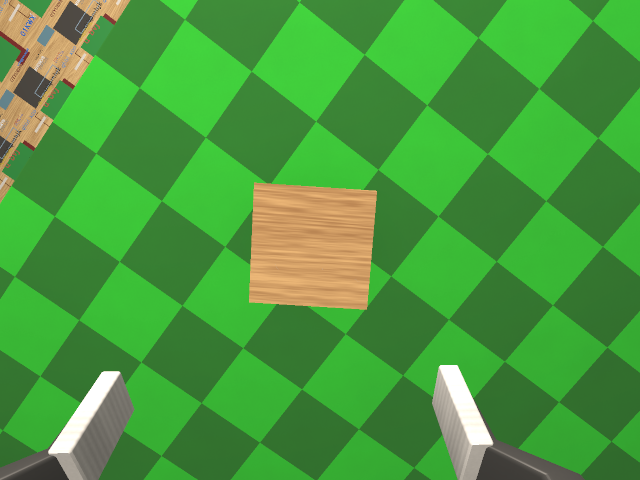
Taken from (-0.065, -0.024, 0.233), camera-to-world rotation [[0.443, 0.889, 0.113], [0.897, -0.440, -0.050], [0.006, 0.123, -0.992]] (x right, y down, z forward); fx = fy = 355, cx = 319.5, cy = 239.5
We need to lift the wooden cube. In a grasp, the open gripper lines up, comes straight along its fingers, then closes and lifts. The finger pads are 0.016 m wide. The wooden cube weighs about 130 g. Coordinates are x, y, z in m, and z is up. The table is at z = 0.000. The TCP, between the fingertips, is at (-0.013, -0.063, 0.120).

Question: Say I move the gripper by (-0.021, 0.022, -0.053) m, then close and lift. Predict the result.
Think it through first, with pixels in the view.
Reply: Open fingertips: (205, 273) and (422, 269)
Their height above the table: 0.067 m
Way in: clear.
Between the pads: nothing. They close 0.005 m short of it.
Answer: The fingers miss it, and close on air.
